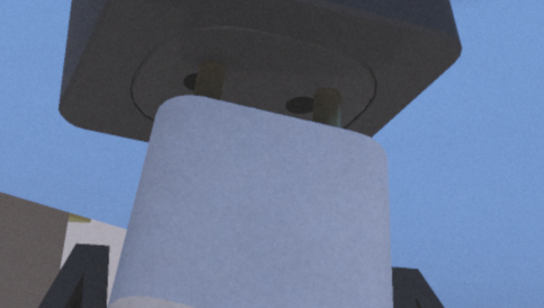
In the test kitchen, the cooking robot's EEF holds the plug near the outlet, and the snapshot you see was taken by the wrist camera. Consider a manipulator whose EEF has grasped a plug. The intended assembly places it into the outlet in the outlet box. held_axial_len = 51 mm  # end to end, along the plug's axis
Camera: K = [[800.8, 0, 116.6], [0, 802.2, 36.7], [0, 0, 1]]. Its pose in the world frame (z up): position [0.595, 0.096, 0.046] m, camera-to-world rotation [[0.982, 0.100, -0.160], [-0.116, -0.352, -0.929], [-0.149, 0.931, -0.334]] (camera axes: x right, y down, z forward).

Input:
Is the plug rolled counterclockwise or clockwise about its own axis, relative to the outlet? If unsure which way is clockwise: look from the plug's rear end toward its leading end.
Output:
counterclockwise
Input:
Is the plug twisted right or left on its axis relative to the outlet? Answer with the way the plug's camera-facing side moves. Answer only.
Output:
left
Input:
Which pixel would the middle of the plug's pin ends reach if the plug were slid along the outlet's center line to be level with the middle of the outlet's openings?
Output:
(269, 70)
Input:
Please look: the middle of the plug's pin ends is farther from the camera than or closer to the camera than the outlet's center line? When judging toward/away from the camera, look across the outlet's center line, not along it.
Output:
closer
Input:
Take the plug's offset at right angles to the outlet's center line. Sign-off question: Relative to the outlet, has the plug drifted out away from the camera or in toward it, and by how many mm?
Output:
In toward the camera, 7 mm
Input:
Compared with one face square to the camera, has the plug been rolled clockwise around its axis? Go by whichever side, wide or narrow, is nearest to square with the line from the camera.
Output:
yes
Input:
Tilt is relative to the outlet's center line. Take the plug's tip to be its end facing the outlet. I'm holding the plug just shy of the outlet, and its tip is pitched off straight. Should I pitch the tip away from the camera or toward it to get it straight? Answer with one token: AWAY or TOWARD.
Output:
TOWARD
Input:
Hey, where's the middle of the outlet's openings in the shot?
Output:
(251, 93)
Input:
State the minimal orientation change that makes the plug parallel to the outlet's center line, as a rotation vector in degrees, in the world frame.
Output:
[10, 8, -4]
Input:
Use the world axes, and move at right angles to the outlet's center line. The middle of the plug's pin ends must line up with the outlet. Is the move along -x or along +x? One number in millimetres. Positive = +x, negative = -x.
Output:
-2
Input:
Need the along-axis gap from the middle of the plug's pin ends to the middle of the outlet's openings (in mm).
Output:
2 mm
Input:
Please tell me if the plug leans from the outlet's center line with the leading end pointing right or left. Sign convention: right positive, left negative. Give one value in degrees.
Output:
7
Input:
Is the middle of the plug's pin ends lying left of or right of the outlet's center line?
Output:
right
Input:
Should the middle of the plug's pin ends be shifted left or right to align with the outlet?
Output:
left
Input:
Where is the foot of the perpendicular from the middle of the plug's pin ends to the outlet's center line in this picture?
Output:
(251, 104)
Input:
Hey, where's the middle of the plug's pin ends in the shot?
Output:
(269, 81)
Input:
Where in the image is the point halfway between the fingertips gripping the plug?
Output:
(239, 275)
